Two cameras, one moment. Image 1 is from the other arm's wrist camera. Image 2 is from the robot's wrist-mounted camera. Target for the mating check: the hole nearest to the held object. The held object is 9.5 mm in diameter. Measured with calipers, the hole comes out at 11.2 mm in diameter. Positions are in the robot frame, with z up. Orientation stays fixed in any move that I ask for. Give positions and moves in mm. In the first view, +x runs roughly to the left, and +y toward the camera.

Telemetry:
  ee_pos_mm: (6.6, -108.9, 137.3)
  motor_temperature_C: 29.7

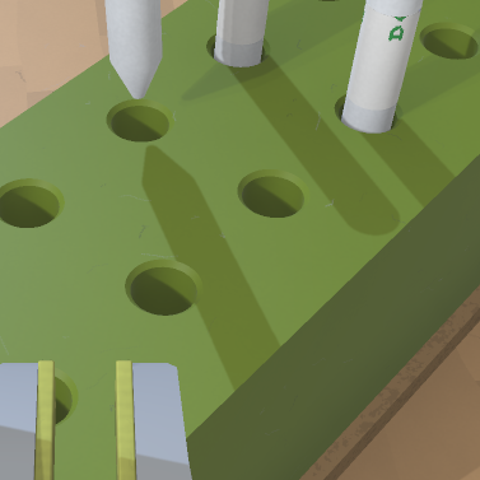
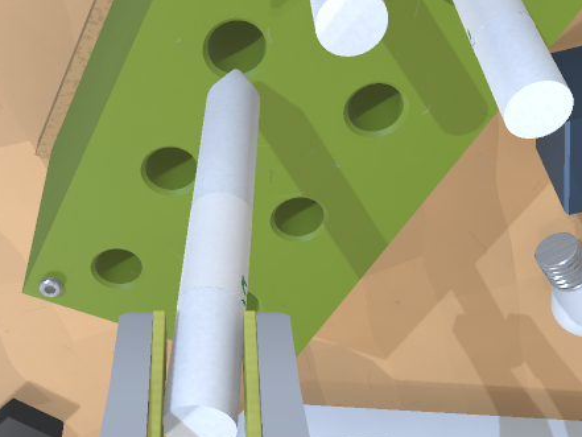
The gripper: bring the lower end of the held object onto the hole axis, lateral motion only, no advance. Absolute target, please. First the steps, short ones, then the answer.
Now at (6.6, -108.9, 137.3)
Move by (-0.6, -1.2, 0.0)
x: 6.6 - 0.6 = 6.0
y: -108.9 - 1.2 = -110.1
z: 137.3 + 0.0 = 137.3
=> (6.0, -110.1, 137.3)
